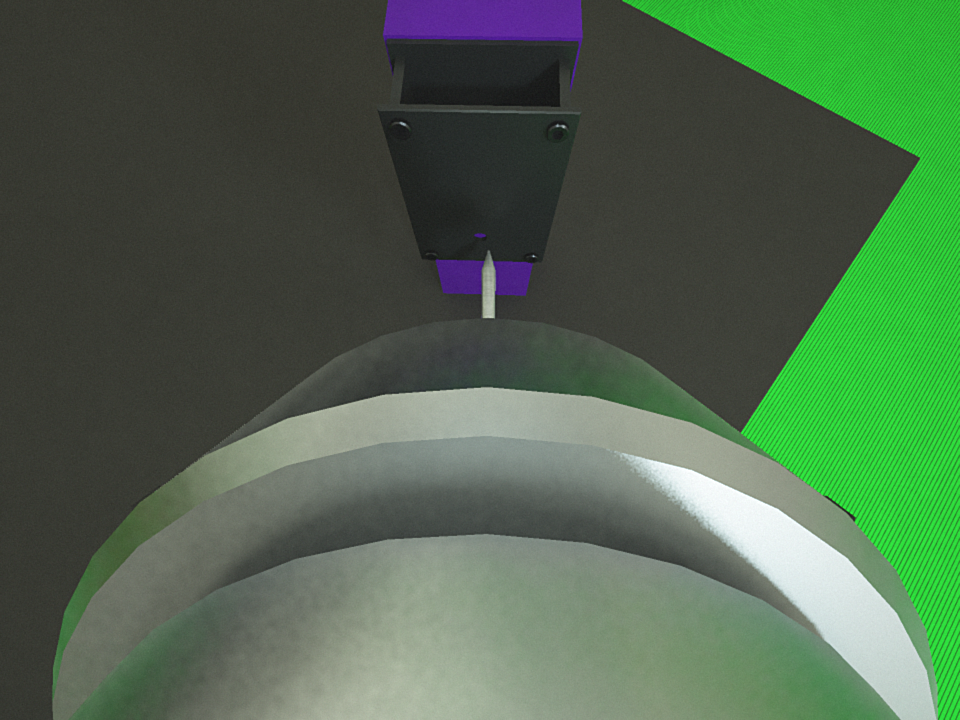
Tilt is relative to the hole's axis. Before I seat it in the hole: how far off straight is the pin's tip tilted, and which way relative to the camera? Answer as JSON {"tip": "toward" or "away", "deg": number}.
{"tip": "toward", "deg": 11}

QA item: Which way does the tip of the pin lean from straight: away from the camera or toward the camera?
The tip leans 11° toward the camera.

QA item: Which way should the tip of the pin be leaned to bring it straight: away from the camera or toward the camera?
The tip should be leaned 11° away from the camera.

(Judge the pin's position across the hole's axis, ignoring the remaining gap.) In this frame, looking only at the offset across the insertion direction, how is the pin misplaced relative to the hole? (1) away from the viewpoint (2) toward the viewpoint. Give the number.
2

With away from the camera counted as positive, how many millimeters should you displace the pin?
2.9 mm

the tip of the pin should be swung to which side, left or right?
right

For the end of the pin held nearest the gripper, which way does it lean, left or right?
right

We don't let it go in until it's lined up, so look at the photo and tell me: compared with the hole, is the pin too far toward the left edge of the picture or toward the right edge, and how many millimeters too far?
Toward the right edge, 3.8 mm
